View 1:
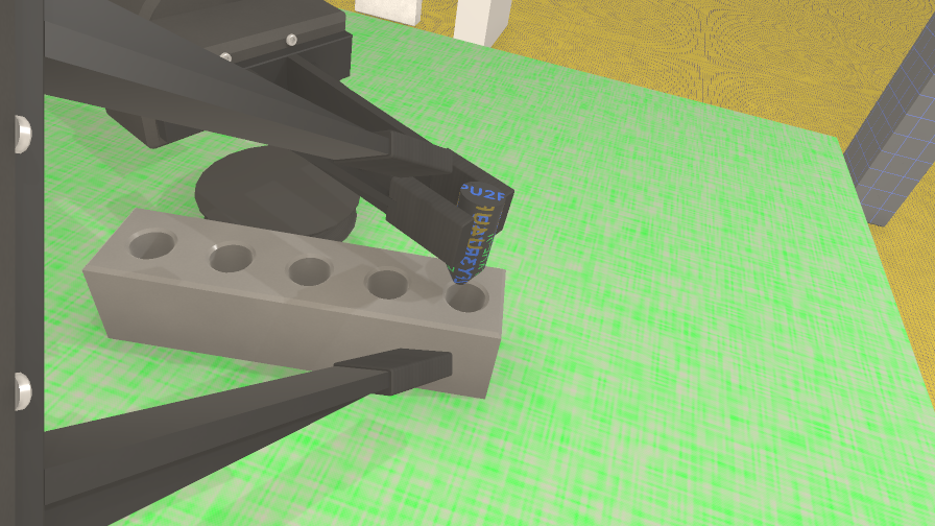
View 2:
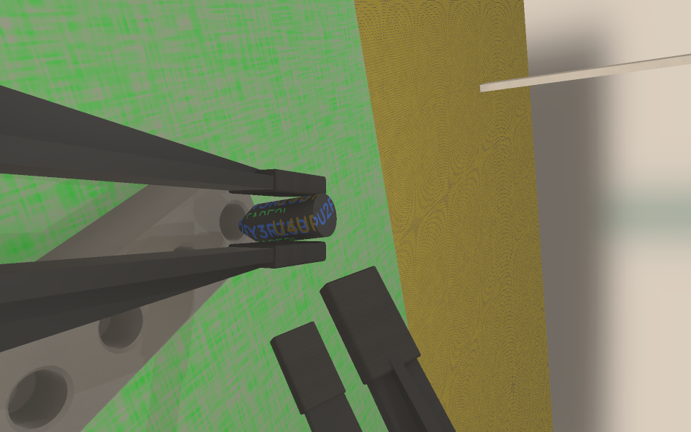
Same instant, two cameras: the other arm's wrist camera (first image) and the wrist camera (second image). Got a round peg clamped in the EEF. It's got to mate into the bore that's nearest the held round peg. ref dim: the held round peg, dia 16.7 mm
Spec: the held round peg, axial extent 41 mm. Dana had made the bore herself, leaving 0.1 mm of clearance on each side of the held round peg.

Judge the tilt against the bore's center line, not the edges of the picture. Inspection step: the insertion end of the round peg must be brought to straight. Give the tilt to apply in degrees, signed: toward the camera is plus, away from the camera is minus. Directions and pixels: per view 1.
-5°

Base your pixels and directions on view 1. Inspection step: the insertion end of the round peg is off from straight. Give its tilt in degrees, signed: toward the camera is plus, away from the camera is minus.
5°

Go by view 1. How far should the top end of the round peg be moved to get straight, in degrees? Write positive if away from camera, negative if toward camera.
-5°

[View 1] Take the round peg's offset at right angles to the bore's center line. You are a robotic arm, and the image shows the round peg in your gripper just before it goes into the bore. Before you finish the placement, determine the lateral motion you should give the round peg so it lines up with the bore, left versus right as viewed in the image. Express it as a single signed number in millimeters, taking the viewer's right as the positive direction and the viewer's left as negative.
+3.7 mm

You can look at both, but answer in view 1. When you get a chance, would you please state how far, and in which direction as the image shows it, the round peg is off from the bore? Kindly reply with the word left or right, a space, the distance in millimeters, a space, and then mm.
left 3.7 mm

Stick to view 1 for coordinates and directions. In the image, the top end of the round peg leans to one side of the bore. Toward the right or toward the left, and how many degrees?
Toward the right, 4°

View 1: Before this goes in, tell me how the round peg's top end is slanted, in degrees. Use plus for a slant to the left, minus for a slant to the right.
-4°
